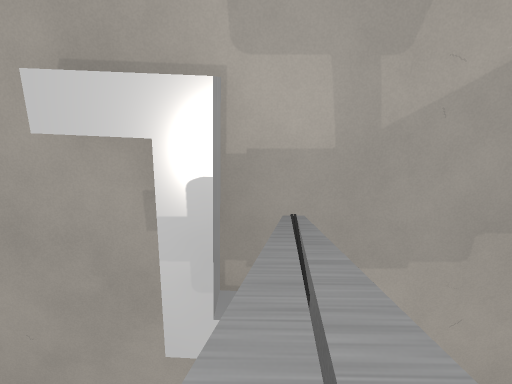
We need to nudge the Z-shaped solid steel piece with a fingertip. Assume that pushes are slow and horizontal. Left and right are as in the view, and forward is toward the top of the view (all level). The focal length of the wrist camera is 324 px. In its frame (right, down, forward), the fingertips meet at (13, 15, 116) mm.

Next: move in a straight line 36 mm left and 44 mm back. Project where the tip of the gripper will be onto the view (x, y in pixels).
(197, 332)

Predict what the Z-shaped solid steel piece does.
It slides, and turns clockwise by about 15° (seen from above).
